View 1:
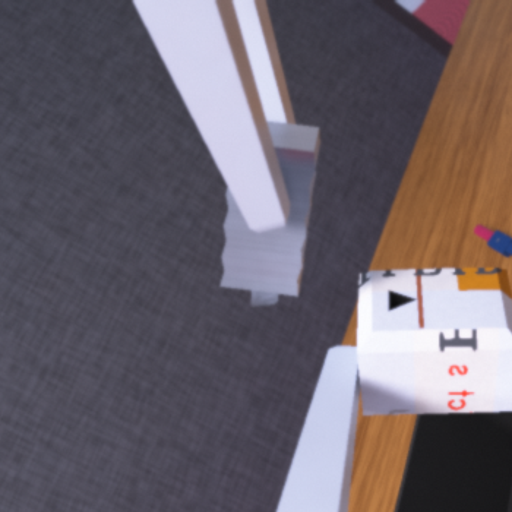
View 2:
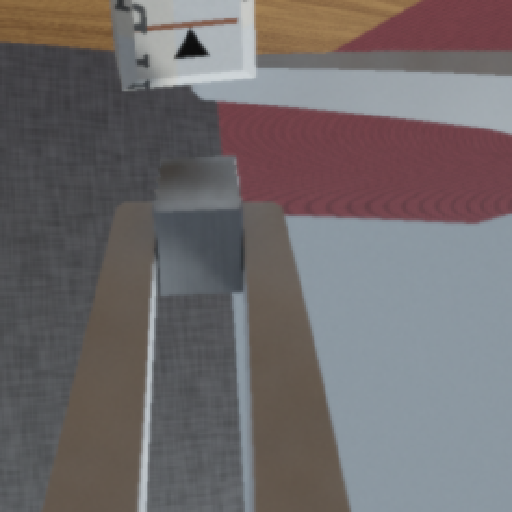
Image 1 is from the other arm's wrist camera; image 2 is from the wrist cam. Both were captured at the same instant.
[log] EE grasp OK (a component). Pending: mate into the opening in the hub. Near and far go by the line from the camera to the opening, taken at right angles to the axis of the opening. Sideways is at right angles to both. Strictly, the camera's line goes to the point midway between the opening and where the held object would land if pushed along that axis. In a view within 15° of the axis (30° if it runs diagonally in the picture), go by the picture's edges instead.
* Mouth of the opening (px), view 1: [398, 300]
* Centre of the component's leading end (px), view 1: [260, 303]
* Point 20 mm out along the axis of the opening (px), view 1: [393, 188]
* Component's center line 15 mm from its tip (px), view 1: [269, 216]
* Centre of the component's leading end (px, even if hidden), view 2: [199, 186]
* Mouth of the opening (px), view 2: [191, 47]
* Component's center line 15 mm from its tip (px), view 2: [199, 218]
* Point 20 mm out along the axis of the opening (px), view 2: [216, 105]
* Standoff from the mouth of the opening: 1 mm
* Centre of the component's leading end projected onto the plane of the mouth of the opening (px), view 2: [198, 184]
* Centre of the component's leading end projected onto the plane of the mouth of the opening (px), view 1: [261, 305]
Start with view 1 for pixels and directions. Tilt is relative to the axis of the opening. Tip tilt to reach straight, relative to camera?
6° away from the camera.
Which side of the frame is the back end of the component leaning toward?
Right
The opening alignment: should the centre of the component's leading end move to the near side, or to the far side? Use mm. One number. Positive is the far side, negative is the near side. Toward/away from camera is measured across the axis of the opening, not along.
-3
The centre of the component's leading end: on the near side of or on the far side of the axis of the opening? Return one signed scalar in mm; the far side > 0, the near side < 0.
3
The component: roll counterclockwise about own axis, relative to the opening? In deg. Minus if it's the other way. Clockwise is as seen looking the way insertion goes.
0
